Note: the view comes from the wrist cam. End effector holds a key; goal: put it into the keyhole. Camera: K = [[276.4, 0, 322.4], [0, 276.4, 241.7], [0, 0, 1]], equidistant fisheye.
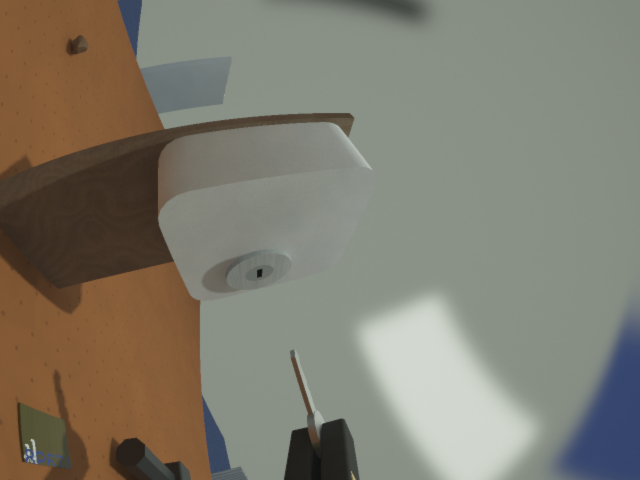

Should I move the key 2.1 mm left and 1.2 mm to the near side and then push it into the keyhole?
Not yet. Tilt the key's rear end 5° right and 5° to the near side, pivoting on its tip. Turn it 23° clockwise, as seen from its rear end. Then make that move, and push it straight in.
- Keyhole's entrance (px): (259, 273)
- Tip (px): (292, 350)
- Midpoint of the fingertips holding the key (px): (322, 436)
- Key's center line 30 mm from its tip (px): (315, 422)
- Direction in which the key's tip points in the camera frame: [-0.30, -0.86, 0.42]
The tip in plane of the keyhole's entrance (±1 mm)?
No
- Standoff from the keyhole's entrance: 35.9 mm
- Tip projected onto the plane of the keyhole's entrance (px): (264, 272)
